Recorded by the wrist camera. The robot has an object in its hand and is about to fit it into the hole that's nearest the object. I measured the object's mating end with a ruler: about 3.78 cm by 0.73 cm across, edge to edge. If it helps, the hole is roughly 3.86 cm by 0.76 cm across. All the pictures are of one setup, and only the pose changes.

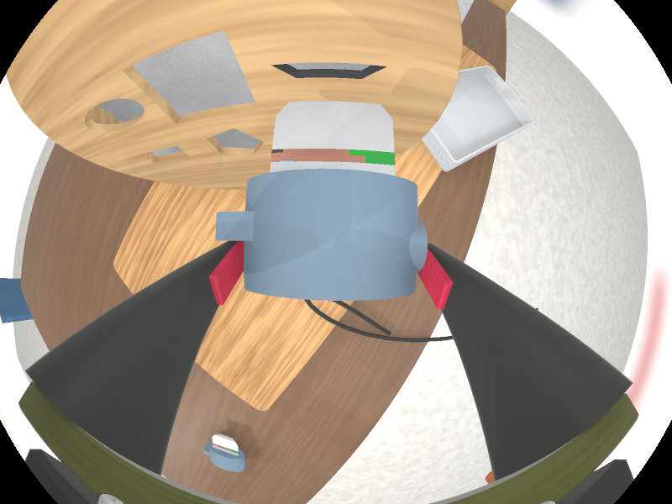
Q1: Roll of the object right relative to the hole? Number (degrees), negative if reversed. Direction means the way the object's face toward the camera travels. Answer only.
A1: 0
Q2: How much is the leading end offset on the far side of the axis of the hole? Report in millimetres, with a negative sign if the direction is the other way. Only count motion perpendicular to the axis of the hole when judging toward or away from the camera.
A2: 7.5
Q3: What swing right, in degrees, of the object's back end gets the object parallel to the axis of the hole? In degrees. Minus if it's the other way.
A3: 0
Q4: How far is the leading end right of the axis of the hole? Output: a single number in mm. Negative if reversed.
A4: 2.6
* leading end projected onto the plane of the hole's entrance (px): [335, 84]

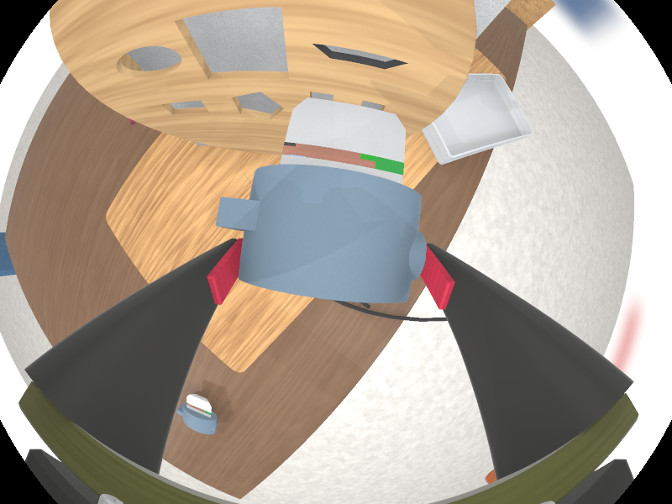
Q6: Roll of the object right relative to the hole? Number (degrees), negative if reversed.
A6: 0
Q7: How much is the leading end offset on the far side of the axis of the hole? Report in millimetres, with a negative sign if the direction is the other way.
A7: 0.0
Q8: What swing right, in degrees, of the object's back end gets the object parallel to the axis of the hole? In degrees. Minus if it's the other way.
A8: 0
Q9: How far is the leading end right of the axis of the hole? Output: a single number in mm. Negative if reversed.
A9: 0.0
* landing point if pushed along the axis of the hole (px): [359, 57]

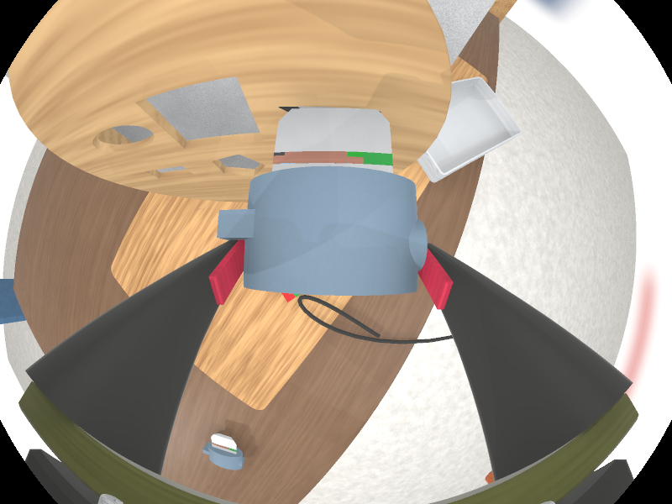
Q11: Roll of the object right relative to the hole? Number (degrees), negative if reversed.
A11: -4
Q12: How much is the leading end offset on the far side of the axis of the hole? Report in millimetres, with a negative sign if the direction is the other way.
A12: -3.4
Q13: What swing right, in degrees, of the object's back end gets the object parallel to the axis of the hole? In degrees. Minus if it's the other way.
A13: 0
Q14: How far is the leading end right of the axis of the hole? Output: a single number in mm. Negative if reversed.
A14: 1.7
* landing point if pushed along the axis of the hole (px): [334, 107]

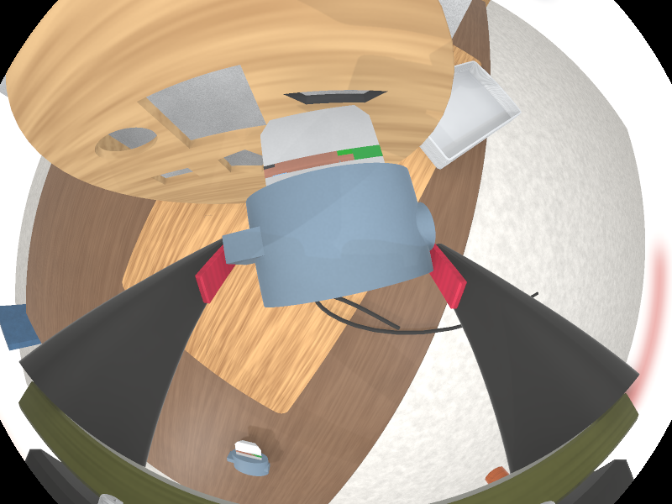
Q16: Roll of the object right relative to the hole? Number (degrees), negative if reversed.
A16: 0
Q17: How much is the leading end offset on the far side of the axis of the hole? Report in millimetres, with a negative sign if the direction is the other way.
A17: 0.5
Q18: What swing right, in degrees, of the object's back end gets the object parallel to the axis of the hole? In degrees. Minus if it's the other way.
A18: -9
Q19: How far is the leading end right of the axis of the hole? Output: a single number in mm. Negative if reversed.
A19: -8.8
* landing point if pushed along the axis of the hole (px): [312, 98]

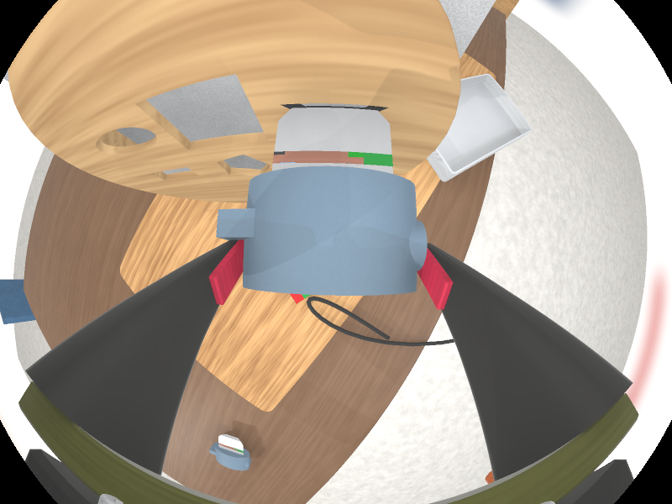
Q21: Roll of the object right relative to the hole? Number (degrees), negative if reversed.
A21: 0
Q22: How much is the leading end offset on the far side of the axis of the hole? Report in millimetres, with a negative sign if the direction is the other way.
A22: 0.0
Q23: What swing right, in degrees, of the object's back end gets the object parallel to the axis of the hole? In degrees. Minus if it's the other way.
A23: 0
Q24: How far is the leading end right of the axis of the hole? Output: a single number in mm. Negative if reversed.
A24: 0.0
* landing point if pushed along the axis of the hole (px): [334, 110]

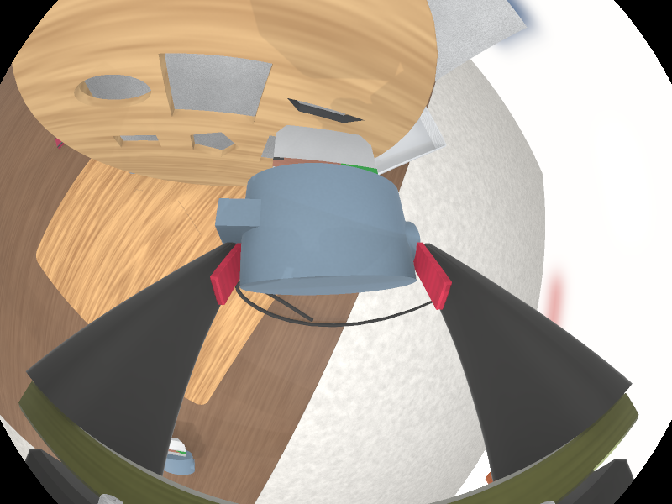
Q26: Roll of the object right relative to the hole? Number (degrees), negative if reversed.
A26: -10
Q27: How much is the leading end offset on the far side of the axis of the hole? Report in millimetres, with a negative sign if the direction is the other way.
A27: -6.7
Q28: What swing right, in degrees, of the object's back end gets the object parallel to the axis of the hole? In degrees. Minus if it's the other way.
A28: -5
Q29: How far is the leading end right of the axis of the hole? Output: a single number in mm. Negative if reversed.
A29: -0.4
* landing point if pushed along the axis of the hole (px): [324, 104]

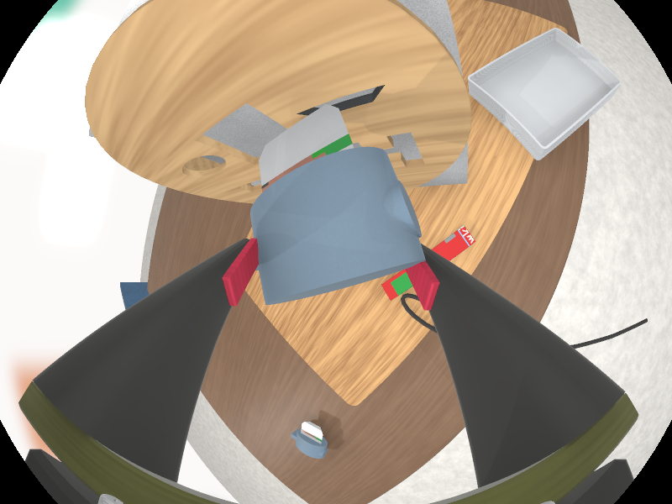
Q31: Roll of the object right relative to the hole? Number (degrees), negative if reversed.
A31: 1
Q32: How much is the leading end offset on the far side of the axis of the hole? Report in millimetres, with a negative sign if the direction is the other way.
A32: 5.9
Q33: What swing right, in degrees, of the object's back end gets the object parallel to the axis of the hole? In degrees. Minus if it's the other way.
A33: -14
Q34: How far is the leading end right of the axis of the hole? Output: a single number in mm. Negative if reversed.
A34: -16.1
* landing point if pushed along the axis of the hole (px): [300, 110]

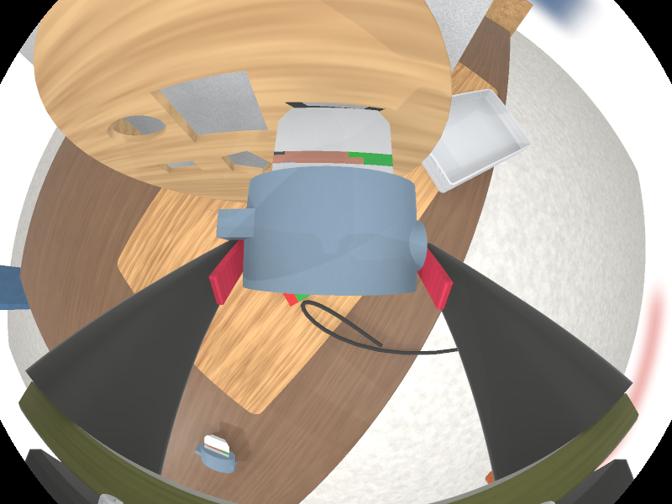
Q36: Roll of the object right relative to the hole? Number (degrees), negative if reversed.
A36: -1
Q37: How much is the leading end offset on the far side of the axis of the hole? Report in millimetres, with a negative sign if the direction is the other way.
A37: -4.9
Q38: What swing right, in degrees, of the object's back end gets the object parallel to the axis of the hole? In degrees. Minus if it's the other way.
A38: -3
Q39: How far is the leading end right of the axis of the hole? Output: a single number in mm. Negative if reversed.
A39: 0.1
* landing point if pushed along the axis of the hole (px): [335, 101]
